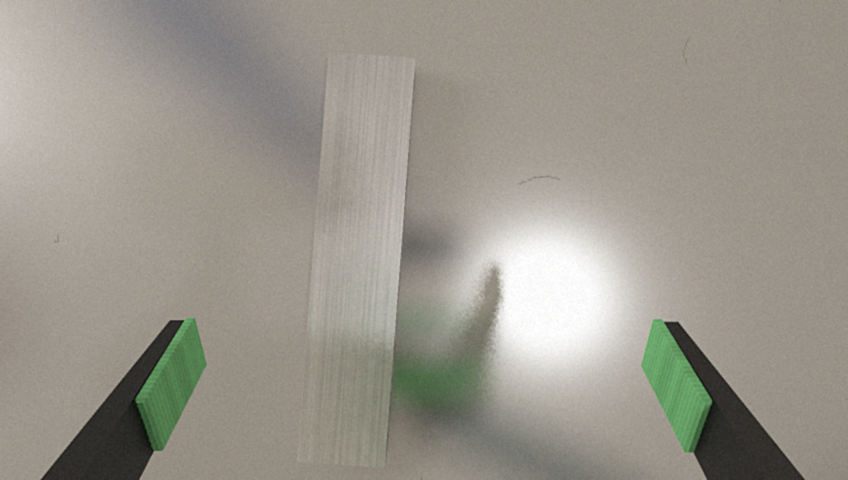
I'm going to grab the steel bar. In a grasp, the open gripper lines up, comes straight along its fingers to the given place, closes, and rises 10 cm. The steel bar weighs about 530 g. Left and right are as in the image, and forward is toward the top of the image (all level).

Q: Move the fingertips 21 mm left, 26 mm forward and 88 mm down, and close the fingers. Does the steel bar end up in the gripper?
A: Yes
